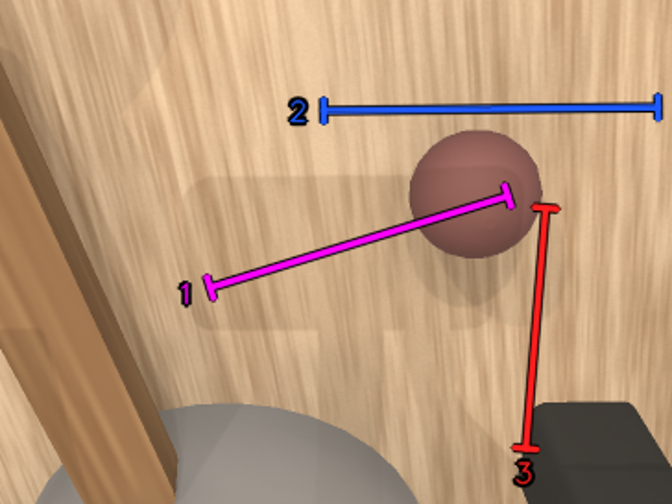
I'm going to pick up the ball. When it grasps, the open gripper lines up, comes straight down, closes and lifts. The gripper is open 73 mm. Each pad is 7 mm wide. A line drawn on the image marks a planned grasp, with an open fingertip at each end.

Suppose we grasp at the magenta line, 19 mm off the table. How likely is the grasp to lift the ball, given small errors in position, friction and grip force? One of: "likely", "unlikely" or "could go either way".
unlikely
